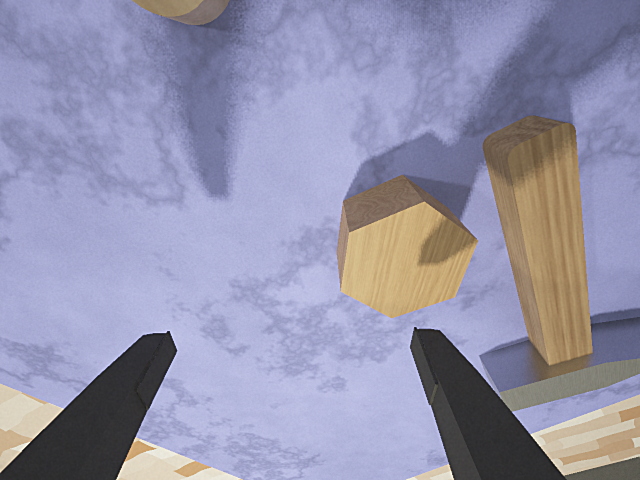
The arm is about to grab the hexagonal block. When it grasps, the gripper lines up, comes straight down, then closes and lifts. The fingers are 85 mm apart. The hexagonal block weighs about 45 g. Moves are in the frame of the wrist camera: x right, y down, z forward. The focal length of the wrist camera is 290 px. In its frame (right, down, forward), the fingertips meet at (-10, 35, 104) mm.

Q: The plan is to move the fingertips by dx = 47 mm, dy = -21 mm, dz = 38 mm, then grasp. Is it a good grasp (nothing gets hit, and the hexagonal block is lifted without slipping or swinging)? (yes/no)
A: yes

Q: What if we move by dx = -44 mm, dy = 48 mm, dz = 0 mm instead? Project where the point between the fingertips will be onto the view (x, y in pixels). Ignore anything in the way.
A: (169, 473)

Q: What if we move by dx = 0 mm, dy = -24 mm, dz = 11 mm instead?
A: (295, 269)
